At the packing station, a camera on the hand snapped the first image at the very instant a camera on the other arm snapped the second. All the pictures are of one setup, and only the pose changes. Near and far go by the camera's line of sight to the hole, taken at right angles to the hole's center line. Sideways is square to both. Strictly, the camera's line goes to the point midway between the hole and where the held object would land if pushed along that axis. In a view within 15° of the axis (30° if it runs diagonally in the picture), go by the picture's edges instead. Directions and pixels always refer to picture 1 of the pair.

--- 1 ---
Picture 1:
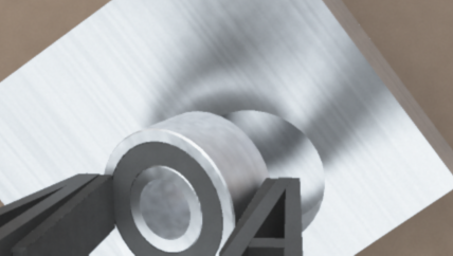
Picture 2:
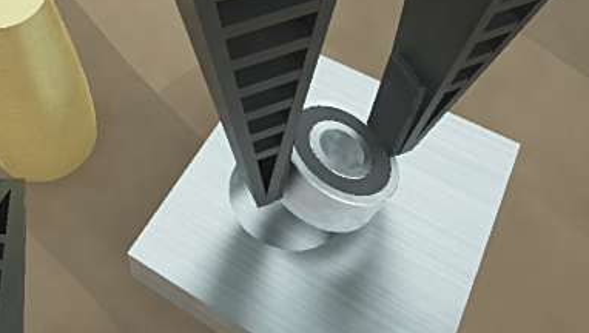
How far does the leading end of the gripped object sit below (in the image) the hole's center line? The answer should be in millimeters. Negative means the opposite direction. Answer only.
-3
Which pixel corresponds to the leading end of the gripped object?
(207, 186)
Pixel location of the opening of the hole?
(251, 181)
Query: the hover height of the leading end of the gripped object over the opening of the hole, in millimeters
8 mm

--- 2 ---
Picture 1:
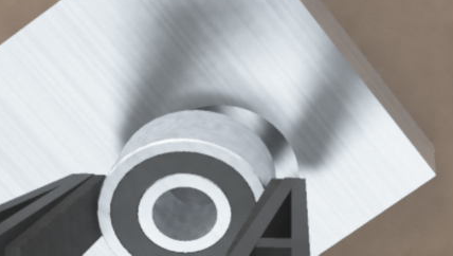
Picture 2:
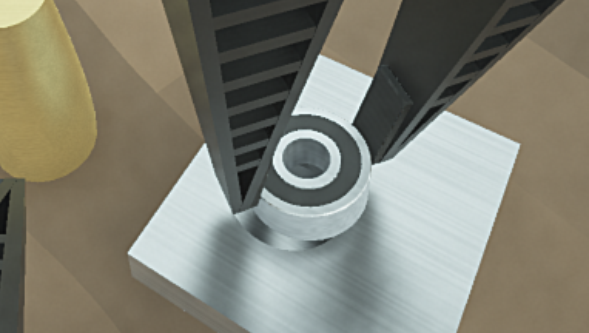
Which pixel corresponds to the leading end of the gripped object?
(197, 180)
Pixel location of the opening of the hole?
(222, 176)
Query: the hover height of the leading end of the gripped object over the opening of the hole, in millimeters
4 mm

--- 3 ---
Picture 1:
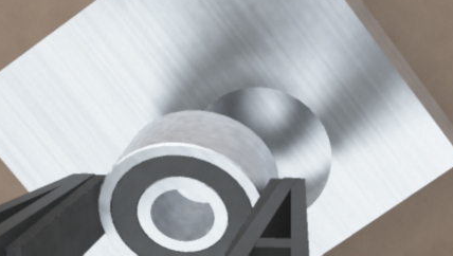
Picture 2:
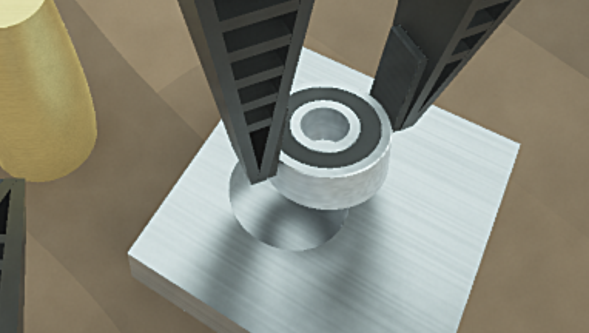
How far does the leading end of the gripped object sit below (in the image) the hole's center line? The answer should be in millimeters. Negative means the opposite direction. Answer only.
0
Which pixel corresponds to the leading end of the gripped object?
(201, 178)
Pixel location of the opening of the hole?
(259, 156)
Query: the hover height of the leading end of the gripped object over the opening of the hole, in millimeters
12 mm

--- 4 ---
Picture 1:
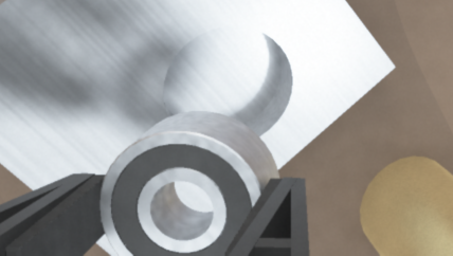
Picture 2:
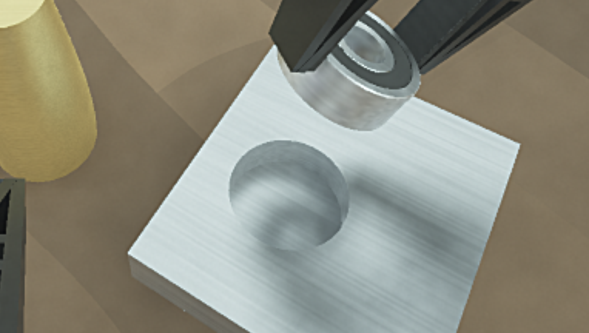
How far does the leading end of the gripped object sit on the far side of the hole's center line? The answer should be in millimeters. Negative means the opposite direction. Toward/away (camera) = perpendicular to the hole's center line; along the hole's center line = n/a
3
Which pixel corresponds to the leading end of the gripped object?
(203, 184)
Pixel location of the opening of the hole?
(230, 87)
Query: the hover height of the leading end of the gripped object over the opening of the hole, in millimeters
34 mm

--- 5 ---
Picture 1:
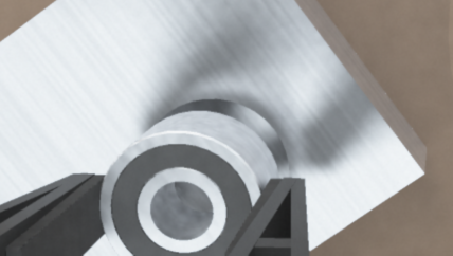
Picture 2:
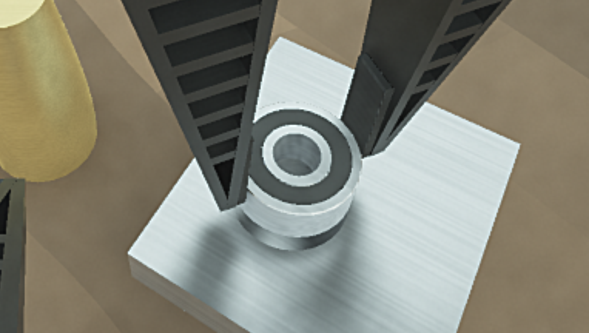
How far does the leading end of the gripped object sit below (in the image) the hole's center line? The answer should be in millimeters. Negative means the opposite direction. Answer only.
0
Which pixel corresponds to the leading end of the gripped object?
(203, 184)
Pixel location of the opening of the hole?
(215, 170)
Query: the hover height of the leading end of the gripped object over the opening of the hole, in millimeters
7 mm
